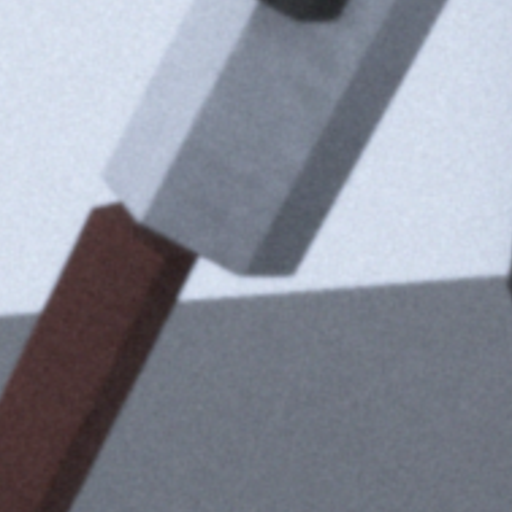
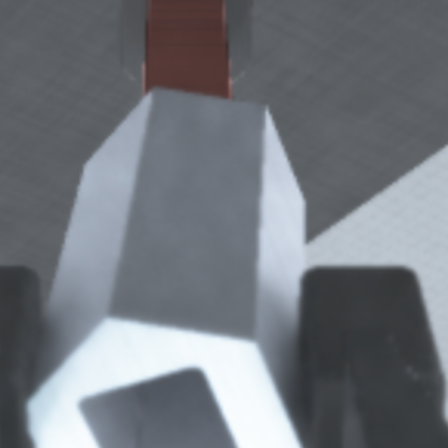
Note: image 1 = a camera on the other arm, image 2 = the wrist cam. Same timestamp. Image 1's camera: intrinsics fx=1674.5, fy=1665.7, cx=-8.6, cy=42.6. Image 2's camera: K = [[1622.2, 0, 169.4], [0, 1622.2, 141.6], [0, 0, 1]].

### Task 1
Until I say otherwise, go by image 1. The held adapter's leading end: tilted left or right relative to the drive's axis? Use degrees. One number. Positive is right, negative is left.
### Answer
-2

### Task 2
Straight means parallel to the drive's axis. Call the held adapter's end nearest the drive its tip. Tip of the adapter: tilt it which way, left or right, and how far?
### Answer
2° to the right

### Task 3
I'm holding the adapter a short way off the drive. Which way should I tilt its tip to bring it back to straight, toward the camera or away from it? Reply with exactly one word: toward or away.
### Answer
away

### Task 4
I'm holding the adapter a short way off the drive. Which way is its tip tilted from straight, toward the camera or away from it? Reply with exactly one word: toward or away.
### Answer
toward

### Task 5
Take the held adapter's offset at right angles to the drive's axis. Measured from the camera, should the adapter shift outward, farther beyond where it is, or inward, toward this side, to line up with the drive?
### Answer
Outward

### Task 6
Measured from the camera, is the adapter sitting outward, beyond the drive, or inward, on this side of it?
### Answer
Inward

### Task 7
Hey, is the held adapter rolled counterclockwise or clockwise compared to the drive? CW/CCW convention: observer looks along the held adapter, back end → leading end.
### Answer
counterclockwise
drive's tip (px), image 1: [148, 227]
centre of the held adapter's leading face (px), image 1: [195, 227]
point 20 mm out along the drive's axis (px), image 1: [236, 50]
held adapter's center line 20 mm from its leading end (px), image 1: [292, 48]
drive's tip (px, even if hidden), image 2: [189, 208]
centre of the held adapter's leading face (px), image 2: [194, 181]
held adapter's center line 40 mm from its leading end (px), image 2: [162, 431]
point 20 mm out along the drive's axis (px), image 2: [191, 318]
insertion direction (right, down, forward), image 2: [0.00, -0.44, 0.90]
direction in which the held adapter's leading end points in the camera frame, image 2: [0.07, -0.43, 0.90]
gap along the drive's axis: 0.0028 m
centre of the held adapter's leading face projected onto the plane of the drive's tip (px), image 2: [194, 167]
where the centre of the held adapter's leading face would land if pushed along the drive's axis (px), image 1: [183, 251]

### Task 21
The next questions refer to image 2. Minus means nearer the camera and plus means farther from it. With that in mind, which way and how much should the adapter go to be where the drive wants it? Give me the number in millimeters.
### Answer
+4.5 mm

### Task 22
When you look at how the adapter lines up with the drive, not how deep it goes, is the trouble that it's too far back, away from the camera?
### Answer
No
